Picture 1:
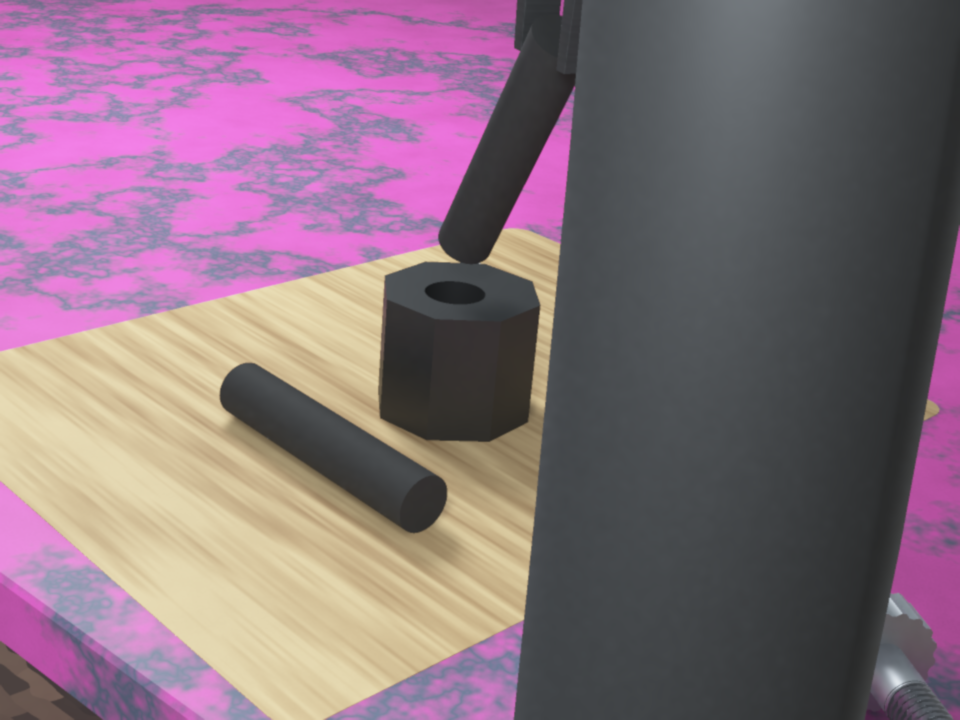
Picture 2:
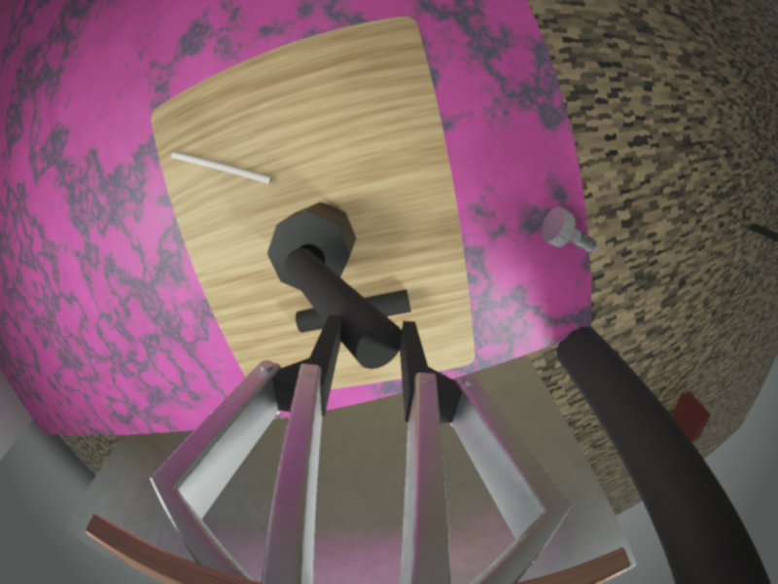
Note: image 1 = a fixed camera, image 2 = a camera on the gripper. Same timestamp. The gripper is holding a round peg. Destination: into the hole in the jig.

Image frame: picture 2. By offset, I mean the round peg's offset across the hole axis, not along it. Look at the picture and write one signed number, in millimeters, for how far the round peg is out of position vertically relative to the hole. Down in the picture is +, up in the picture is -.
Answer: -4.0 mm

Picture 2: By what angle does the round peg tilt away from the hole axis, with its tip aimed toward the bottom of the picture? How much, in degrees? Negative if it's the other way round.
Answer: -2

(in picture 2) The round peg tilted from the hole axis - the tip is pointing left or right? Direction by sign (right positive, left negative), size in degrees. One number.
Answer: -31

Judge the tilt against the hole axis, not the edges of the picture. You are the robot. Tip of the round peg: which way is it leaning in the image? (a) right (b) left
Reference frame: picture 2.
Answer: b
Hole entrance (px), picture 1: [455, 292]
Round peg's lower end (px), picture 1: [464, 242]
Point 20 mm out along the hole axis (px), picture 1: [458, 248]
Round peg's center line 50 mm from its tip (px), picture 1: [502, 163]
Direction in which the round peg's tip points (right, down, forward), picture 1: [-0.31, 0.56, 0.77]
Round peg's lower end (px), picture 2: [300, 263]
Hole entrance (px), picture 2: [309, 259]
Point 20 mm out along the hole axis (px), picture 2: [303, 267]
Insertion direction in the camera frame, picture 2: [-0.01, -0.41, 0.91]
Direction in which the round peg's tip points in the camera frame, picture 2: [-0.53, -0.38, 0.76]
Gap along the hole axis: 21.8 mm
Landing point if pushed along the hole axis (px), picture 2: [306, 254]
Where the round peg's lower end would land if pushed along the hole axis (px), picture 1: [461, 289]

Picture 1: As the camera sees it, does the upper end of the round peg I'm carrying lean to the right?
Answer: Yes

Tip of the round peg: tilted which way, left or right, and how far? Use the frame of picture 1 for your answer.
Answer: 14° to the left
